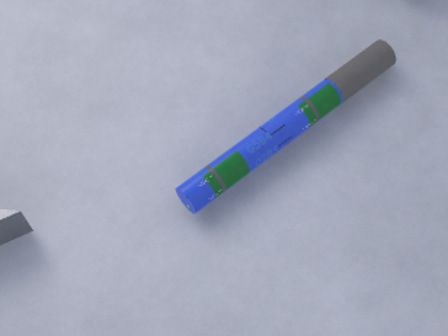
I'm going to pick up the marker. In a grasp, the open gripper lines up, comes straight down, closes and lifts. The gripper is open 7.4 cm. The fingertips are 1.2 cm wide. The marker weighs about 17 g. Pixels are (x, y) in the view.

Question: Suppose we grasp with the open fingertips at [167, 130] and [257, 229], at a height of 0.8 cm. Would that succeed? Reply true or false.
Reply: true
